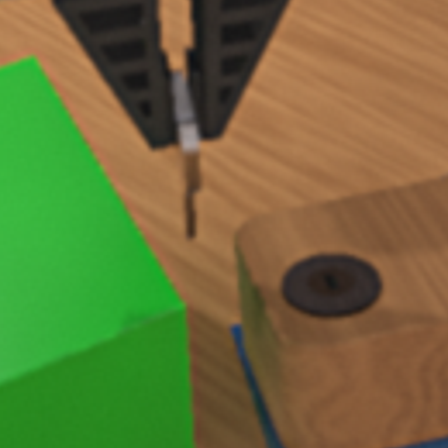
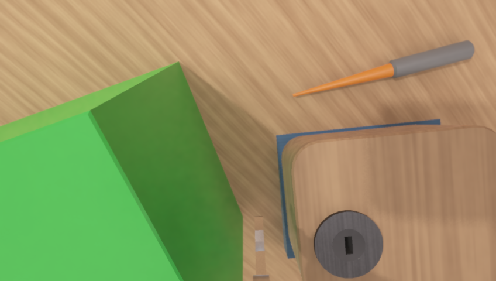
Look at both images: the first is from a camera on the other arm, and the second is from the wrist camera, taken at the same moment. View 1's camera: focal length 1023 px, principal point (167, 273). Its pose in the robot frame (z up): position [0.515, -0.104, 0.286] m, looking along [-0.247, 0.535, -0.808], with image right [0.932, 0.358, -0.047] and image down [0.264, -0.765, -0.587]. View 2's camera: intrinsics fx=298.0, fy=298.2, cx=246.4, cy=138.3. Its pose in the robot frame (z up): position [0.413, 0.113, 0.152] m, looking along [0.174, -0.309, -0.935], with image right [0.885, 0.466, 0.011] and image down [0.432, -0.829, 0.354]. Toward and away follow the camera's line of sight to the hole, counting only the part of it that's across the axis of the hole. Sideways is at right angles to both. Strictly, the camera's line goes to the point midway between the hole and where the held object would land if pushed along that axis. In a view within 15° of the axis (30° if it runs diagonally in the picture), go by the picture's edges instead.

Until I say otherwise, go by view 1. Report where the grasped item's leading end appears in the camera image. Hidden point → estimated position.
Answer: (190, 234)
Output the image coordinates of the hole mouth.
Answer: (331, 281)
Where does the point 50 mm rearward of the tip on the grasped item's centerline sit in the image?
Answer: (181, 115)
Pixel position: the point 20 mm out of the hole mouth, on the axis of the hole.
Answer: (329, 221)
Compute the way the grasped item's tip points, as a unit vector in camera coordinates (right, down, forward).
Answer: [0.06, 0.53, 0.84]
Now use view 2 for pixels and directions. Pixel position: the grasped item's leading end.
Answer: (258, 218)
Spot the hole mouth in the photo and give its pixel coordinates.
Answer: (348, 245)
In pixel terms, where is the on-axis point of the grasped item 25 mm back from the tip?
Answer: (261, 277)
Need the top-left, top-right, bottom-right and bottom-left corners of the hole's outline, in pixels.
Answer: (344, 236), (351, 235), (353, 253), (345, 254)
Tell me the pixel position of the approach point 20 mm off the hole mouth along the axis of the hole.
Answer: (368, 270)
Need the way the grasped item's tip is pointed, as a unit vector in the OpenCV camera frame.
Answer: [0.01, -0.41, 0.91]
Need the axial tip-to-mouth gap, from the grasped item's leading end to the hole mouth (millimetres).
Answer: 12.3 mm
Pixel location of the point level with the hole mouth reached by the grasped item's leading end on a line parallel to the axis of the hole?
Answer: (258, 208)
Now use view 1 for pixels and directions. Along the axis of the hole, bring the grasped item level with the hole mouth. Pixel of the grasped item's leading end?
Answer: (194, 269)
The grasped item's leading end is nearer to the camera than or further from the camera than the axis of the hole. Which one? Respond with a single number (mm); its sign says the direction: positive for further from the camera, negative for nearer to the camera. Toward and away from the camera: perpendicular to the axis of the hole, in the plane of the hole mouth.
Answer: 9.9
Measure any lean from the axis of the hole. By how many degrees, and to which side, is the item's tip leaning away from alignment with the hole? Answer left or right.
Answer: 3 degrees, left
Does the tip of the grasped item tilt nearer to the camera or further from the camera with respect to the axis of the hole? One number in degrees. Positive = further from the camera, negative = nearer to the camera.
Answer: 21
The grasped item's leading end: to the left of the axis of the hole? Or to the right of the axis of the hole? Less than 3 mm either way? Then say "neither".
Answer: left
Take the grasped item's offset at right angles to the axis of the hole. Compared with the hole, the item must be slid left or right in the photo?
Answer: Right
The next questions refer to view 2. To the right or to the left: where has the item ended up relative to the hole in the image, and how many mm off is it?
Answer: To the left, 26.1 mm
